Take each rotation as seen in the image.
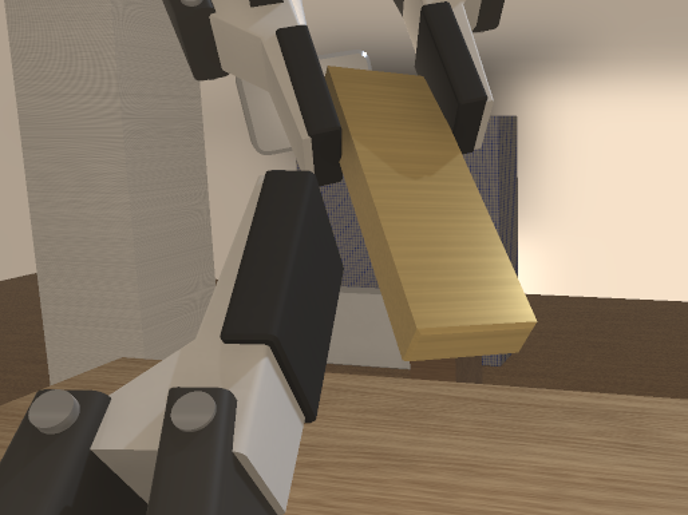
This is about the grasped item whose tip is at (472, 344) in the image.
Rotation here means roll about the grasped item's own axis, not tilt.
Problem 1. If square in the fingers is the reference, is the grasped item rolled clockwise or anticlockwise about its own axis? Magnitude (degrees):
Clockwise, 17.8°

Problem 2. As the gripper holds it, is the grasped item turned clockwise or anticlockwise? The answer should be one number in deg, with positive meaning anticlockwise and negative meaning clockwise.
-17.8
